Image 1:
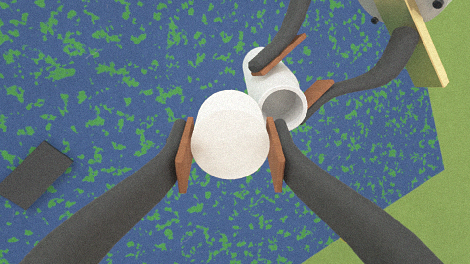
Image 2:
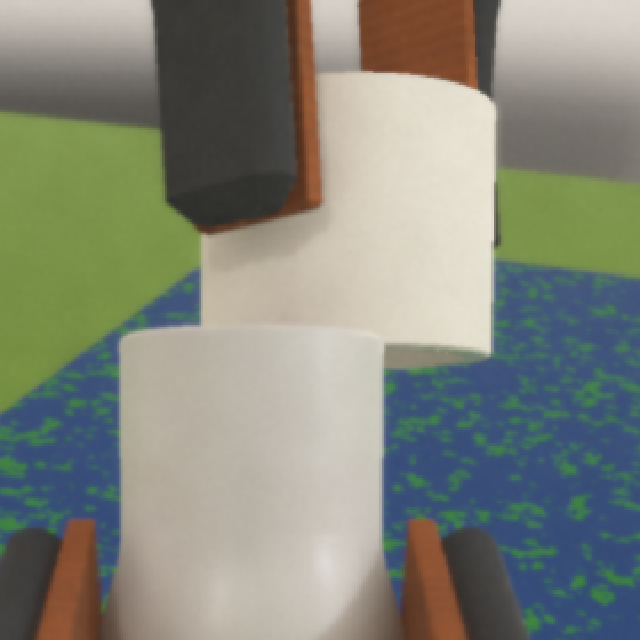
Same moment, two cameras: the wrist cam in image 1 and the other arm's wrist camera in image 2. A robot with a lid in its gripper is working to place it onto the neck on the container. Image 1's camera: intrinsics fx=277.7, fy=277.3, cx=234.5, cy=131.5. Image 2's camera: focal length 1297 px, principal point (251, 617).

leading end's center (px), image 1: (230, 121)
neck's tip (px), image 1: (282, 109)
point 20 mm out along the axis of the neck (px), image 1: (291, 128)
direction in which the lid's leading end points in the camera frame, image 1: [-0.02, -0.42, 0.91]
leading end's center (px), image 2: (345, 359)
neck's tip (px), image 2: (251, 338)
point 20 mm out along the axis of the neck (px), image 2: (251, 87)
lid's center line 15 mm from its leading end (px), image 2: (346, 203)
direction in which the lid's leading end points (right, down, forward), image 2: [0.00, 0.99, 0.11]
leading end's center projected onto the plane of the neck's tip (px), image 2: (345, 361)
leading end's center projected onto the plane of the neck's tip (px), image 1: (230, 121)

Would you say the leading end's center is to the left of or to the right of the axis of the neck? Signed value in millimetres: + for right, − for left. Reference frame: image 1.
-23.1
